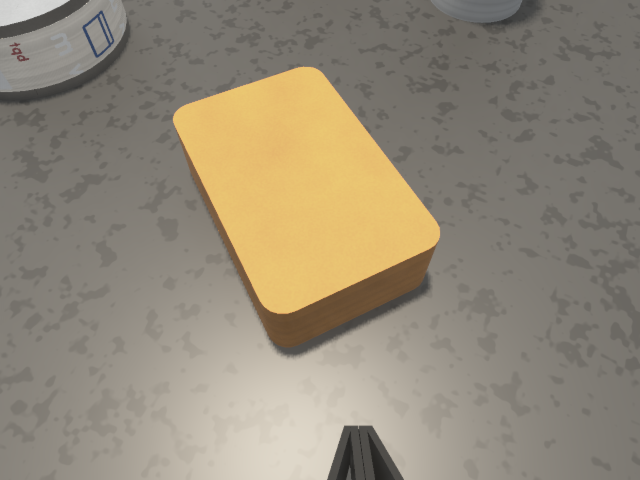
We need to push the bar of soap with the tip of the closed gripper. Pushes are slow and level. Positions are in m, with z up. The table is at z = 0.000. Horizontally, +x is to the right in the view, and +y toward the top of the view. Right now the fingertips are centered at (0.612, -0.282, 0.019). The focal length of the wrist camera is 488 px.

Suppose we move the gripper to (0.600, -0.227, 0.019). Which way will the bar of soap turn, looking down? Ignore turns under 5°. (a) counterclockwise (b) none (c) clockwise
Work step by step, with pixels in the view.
The push goes from (357, 442) to (313, 252).
In the view, it goes mostly up.
The center of mass is at (297, 194). Projected to the push's height, it's at (297, 183).
The push's line passes through the center of mass.
Pushing up, through the center of mass, slides it with almost no turn.
Answer: b

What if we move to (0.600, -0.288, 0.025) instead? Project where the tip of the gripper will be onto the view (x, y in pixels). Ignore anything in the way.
(308, 465)
